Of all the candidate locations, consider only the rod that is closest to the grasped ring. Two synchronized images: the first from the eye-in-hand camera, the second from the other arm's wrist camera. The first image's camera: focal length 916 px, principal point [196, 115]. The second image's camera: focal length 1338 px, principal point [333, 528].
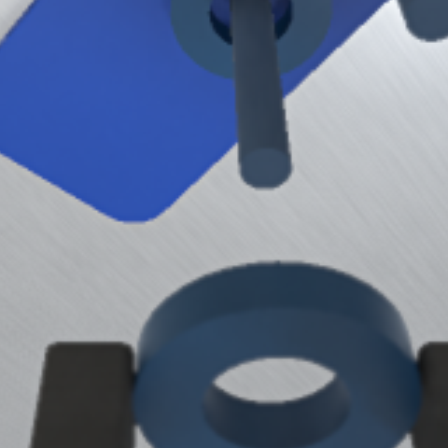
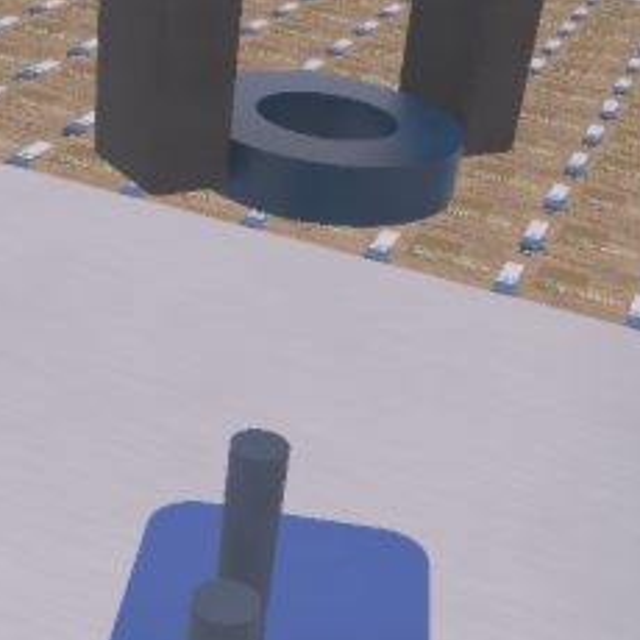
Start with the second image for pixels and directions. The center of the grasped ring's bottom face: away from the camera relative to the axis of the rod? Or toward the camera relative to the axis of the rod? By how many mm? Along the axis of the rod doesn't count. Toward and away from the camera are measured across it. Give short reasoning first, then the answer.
The second image: leading end at [319, 173], rod at [260, 444]
The first image: leading end at [272, 357], rod at [265, 169]
Let g be the gap along the axis, d the offset away from the second image's camera, and s the offset to the right in the second image
s ≈ 3.4 mm
In the second image it looks 35.3 mm out along the axis: 0.85 g + 0.52 d - 0.01 s = 35.3
In the first image it looks -1.3 mm across the axis (right is positive): -0.69 d - 0.72 s = -1.3
Solving: g = 42.6 mm, d = -1.7 mm
So: toward, 1.7 mm
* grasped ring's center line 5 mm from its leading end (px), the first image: [275, 389]
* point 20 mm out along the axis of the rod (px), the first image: [273, 253]
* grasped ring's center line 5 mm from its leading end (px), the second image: [324, 135]
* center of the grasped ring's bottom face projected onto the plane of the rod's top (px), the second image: [282, 453]
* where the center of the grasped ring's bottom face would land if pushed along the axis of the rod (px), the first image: [256, 153]
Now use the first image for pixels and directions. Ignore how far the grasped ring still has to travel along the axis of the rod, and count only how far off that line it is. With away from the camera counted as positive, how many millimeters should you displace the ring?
3.5 mm
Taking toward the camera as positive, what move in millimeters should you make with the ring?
-3.5 mm
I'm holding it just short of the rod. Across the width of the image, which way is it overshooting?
To the left.
